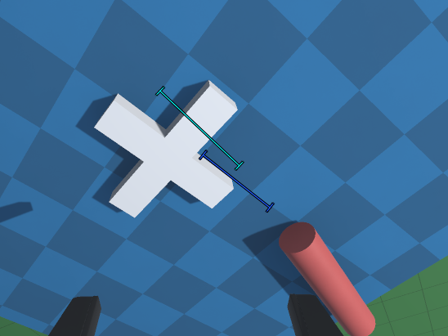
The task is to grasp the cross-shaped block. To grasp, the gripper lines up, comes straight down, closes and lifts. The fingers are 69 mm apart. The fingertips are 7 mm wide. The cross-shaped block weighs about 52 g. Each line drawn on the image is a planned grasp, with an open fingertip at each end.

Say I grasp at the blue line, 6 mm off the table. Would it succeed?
No.
